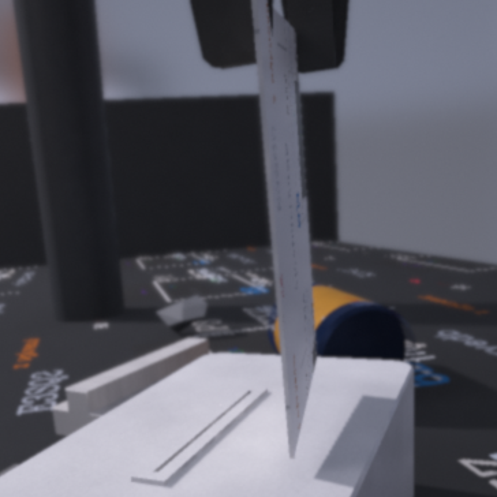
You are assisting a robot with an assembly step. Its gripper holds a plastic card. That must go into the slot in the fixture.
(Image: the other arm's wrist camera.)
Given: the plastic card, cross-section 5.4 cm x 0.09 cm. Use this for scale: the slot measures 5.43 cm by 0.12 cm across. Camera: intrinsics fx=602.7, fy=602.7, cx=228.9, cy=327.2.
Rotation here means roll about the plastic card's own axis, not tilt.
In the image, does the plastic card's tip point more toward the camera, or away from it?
Away

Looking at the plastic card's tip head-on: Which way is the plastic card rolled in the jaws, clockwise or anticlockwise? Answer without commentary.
Clockwise

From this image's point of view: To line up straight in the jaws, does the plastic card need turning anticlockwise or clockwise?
Clockwise
